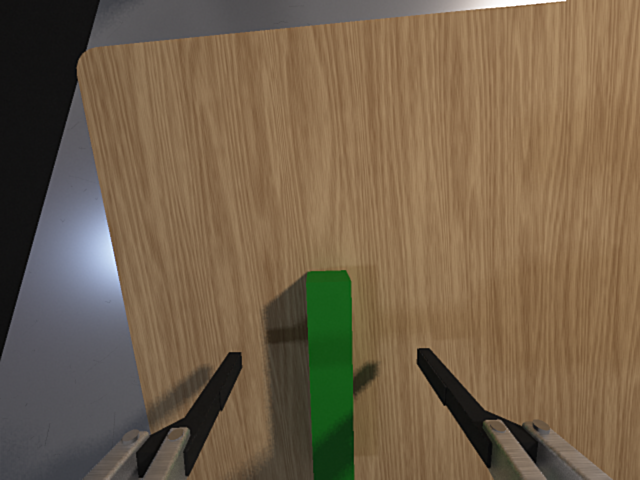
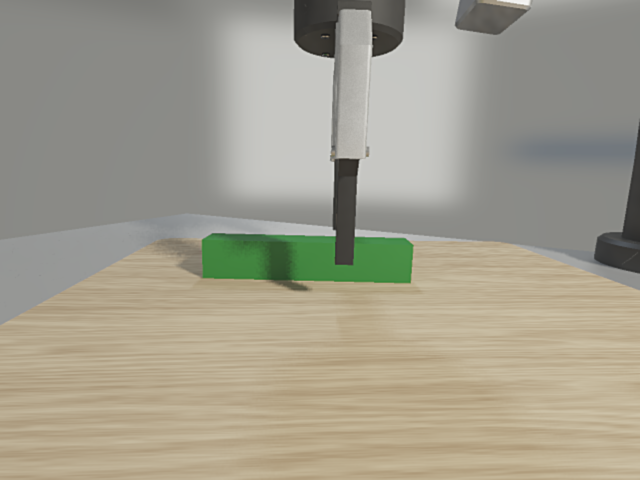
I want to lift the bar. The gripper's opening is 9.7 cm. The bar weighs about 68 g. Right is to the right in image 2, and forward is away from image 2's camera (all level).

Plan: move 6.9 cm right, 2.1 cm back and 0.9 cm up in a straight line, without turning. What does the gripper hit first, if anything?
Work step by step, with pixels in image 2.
Path of the gripper's tip: (340, 242) to (461, 237)
Height above the table: 2.2 cm to 3.1 cm
Nothing is in the way.
Answer: Nothing
